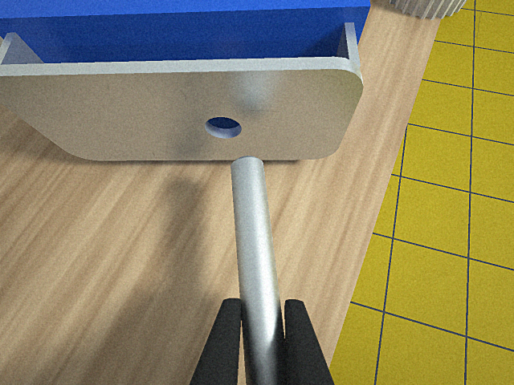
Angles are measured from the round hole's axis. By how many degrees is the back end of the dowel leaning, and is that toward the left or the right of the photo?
6.7°, toward the right.
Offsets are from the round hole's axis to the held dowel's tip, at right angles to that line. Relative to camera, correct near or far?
Near
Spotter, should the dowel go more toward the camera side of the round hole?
Yes
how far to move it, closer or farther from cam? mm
closer, 3 mm
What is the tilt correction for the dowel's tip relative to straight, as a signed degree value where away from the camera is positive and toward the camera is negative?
-2.0°
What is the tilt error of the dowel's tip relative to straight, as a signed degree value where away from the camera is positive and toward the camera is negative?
+2.0°
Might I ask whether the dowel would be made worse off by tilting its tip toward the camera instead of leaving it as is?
No
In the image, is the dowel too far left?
No
